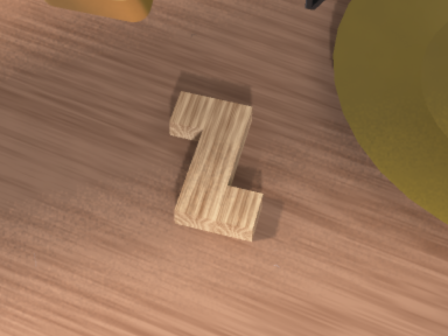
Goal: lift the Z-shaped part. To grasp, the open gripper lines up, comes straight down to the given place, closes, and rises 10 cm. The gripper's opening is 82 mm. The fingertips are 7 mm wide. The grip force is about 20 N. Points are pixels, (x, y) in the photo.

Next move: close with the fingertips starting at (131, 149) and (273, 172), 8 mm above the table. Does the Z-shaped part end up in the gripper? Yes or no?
Yes
